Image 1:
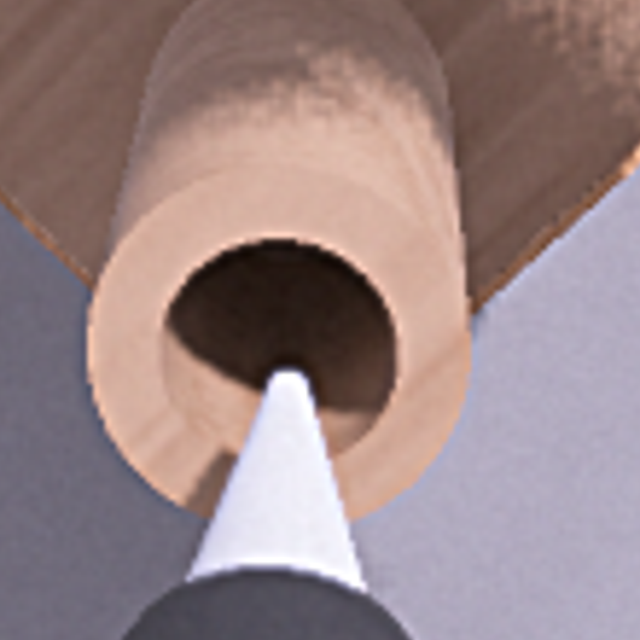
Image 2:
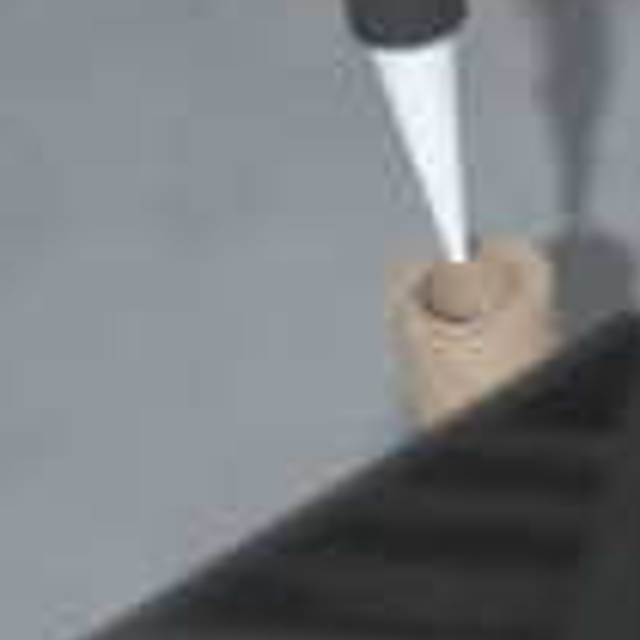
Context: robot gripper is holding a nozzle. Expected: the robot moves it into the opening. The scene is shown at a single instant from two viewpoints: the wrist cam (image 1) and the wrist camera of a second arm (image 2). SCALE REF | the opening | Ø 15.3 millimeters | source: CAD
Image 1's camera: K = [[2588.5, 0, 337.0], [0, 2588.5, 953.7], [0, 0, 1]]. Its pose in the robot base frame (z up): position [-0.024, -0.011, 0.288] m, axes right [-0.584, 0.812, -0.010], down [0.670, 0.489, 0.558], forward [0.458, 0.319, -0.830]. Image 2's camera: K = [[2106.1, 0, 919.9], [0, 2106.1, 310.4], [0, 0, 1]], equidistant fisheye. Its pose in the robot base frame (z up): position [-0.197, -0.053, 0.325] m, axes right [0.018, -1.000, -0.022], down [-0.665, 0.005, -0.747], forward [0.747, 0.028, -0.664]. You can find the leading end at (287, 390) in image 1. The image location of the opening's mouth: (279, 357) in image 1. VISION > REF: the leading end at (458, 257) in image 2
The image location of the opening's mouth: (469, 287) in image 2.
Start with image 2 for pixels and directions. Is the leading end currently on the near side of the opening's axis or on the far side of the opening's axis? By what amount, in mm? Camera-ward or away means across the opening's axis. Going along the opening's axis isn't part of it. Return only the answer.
0 mm
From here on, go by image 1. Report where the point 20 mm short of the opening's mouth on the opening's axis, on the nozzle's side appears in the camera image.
(268, 485)
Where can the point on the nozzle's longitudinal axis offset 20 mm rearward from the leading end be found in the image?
(279, 527)
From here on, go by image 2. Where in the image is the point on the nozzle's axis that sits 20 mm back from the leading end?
(435, 146)
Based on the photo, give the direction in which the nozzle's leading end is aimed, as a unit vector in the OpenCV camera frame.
[0.02, 0.74, 0.67]
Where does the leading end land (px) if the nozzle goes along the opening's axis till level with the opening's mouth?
(465, 290)
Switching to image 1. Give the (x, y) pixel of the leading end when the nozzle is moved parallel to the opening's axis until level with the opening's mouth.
(290, 354)
